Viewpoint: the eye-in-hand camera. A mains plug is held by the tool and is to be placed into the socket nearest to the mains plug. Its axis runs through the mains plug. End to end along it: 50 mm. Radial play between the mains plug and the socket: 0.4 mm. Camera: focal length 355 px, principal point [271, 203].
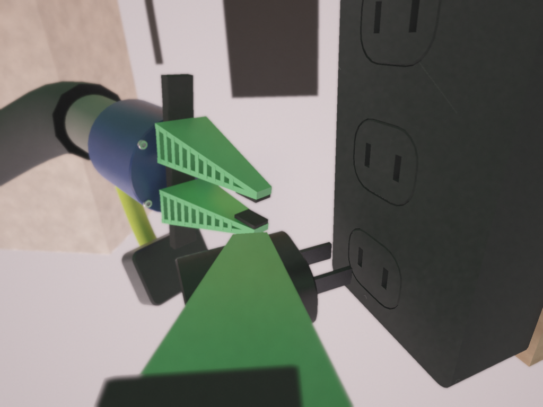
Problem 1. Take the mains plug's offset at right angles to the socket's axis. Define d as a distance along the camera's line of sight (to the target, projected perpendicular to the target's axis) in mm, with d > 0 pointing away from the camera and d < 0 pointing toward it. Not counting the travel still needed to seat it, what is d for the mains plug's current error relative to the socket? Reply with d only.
2.2

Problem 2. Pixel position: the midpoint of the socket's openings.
[371, 267]

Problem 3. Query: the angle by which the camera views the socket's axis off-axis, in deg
59

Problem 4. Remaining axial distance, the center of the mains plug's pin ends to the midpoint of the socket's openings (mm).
8.8 mm

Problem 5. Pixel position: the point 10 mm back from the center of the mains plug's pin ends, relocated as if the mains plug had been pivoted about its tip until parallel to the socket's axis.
[313, 269]

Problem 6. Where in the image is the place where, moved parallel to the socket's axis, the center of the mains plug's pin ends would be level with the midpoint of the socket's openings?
[363, 254]

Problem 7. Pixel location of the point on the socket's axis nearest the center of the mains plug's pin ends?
[348, 274]
